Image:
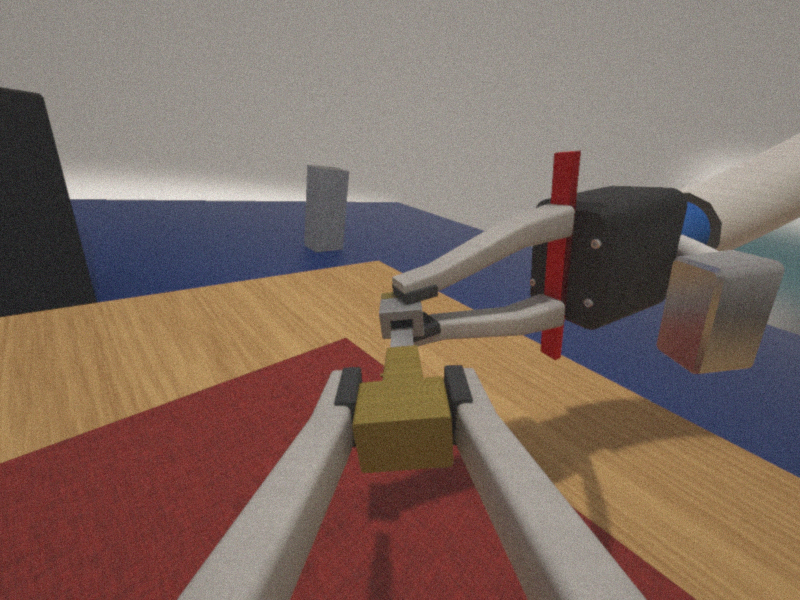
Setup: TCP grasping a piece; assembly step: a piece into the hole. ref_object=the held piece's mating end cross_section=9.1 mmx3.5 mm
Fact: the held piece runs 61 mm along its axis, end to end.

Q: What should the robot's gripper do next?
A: It's lined up and straight, so slide it straight in.
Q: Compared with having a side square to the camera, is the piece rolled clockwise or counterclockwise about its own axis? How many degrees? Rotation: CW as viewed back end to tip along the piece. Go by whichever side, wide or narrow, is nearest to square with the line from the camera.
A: counterclockwise, 4°
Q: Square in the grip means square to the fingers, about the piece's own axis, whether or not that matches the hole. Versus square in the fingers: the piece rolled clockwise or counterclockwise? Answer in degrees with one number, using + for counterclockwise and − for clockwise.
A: 4
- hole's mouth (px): (401, 324)
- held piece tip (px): (402, 333)
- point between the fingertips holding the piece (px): (403, 387)
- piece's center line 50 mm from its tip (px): (403, 417)
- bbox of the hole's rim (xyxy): [390, 319, 412, 329]
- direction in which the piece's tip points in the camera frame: [-0.01, -0.40, 0.92]
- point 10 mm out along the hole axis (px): (402, 335)
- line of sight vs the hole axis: 28°
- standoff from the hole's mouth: 8.0 mm
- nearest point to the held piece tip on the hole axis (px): (402, 333)
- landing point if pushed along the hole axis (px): (401, 325)
